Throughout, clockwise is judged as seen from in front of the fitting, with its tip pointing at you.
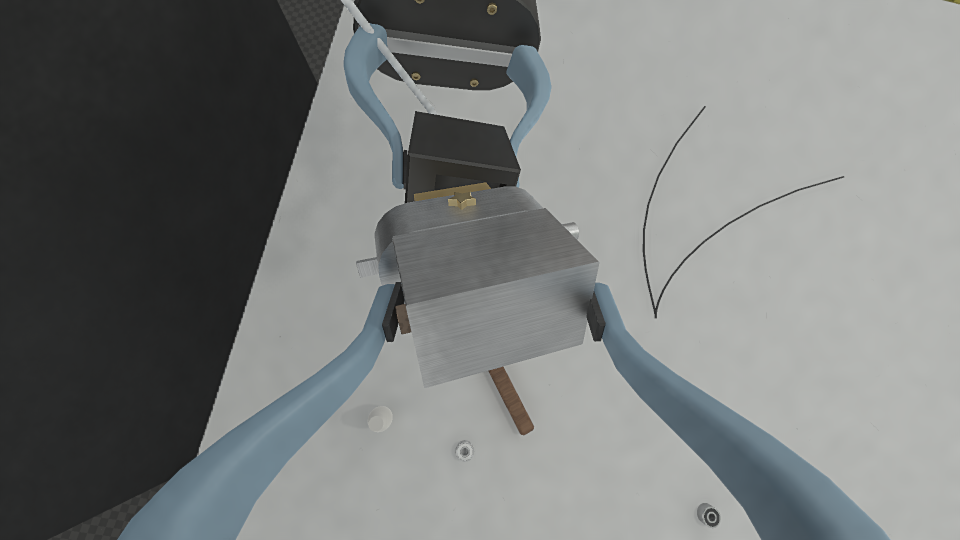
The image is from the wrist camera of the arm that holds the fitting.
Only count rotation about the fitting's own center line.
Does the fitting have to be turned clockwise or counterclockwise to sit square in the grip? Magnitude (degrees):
Counterclockwise, 1°
